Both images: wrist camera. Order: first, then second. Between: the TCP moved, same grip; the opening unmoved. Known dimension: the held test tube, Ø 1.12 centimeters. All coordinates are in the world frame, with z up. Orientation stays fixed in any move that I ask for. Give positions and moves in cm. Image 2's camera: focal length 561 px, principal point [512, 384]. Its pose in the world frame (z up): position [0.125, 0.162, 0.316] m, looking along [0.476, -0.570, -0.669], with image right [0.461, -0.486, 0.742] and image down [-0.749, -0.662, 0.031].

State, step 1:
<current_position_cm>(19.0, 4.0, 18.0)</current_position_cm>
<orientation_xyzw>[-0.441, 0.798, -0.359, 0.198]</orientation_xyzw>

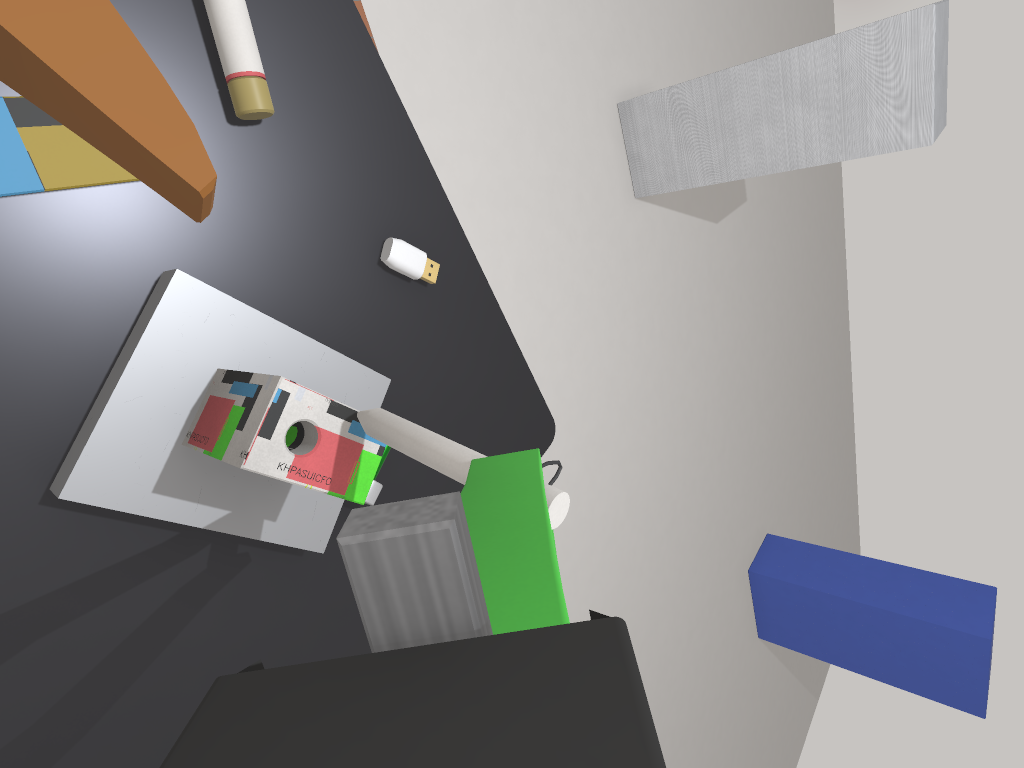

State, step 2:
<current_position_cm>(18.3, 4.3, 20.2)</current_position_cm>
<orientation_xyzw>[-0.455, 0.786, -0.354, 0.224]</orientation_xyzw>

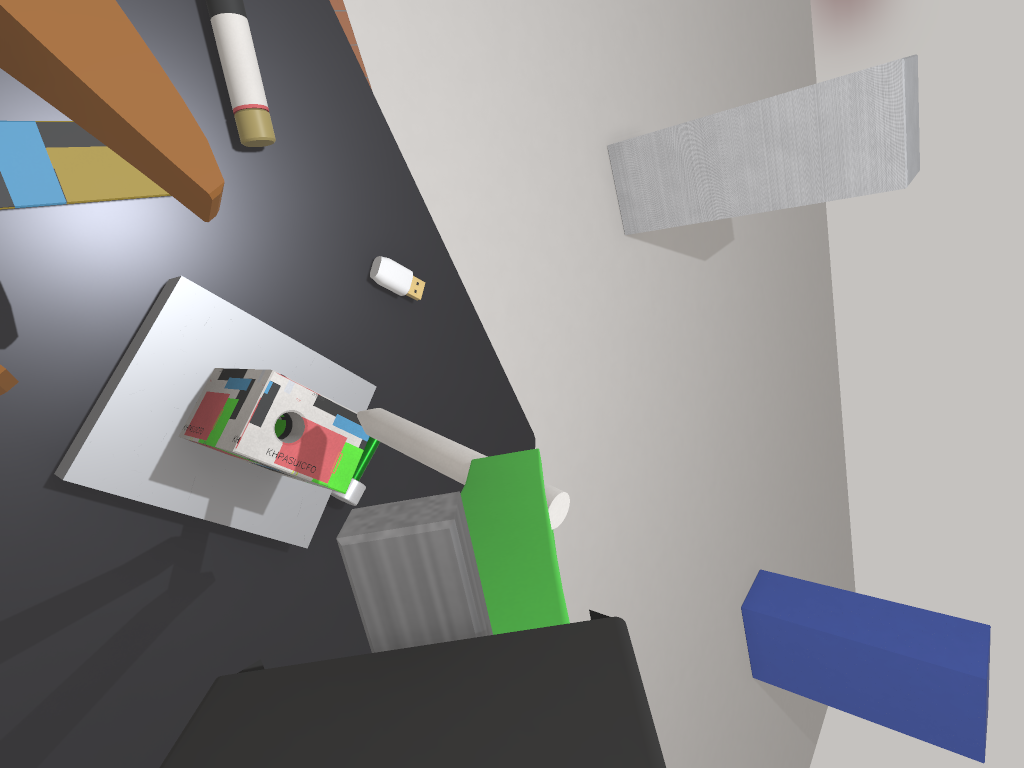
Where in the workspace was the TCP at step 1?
(19.0, 4.0, 18.0)
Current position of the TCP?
(18.3, 4.3, 20.2)
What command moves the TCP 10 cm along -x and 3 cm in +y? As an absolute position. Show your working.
Now at (18.3, 4.3, 20.2)
Move by (-10.0, 3.0, 0.0)
x: 18.3 - 10.0 = 8.3
y: 4.3 + 3.0 = 7.3
z: 20.2 + 0.0 = 20.2
Answer: (8.3, 7.3, 20.2)
